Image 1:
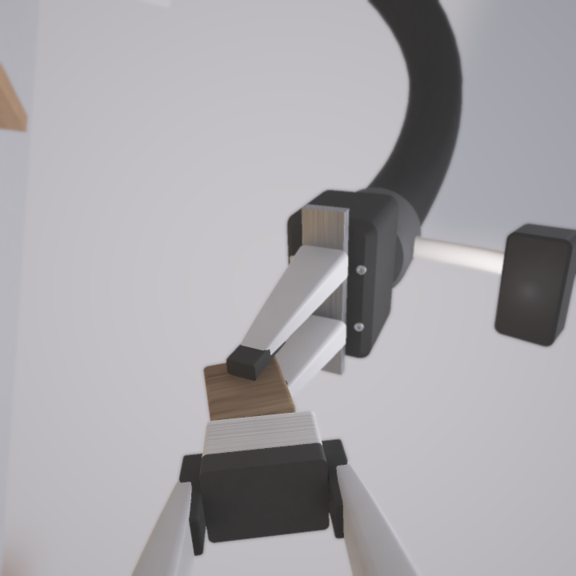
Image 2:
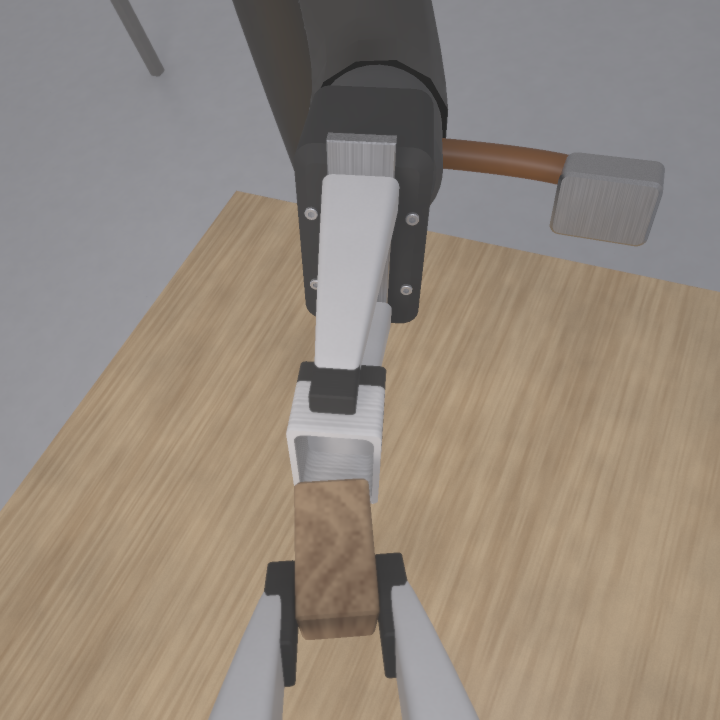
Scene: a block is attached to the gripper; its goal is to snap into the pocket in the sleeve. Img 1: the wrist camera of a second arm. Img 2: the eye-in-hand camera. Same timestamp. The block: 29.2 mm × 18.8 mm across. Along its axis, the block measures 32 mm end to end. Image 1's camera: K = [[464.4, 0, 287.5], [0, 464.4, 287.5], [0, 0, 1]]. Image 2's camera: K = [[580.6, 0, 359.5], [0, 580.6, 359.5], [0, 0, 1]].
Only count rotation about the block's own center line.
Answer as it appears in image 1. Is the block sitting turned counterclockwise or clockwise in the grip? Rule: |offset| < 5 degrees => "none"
none
